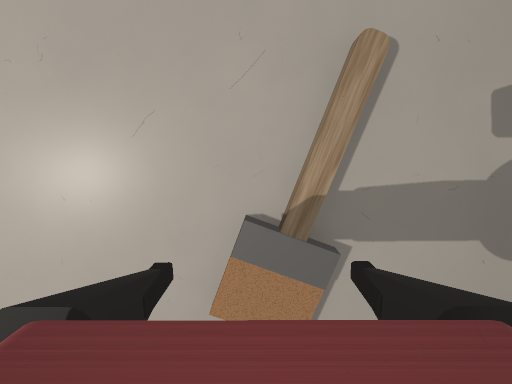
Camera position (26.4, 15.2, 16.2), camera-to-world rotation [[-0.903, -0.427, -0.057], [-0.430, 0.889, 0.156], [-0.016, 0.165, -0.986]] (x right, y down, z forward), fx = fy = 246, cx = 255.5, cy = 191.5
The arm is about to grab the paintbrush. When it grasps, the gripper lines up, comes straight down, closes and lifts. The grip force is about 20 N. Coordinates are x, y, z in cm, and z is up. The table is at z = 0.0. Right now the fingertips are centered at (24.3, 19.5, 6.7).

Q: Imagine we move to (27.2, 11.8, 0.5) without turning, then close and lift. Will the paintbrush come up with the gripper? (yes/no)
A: no

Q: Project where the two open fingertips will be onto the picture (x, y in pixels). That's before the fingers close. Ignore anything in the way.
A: (211, 95) and (333, 93)

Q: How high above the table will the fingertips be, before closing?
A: 0.5 cm

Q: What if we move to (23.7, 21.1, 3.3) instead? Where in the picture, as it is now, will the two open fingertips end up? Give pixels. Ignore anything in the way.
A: (193, 269) and (323, 268)

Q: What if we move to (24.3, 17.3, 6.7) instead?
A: (194, 224) and (377, 223)

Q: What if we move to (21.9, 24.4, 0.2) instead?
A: (209, 298) and (312, 298)

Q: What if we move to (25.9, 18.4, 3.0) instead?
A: (177, 210) and (310, 208)
